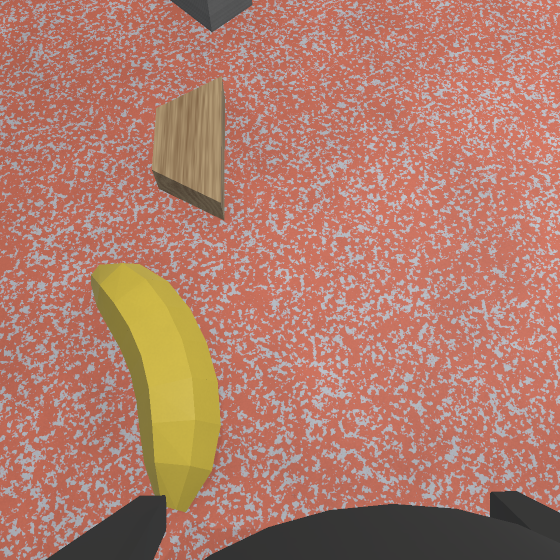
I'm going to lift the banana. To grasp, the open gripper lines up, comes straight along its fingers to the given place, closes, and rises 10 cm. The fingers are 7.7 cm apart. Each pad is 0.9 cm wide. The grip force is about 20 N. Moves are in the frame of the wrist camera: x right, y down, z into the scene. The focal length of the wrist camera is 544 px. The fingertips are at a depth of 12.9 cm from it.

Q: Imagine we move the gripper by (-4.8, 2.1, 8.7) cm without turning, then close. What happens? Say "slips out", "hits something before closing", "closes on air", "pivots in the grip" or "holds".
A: holds

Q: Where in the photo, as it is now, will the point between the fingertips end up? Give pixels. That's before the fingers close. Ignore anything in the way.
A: (187, 470)

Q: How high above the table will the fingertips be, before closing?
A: 0.6 cm

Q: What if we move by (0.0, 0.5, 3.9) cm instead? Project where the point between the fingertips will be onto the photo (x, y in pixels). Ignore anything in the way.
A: (317, 472)

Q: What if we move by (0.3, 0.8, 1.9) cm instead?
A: (331, 507)
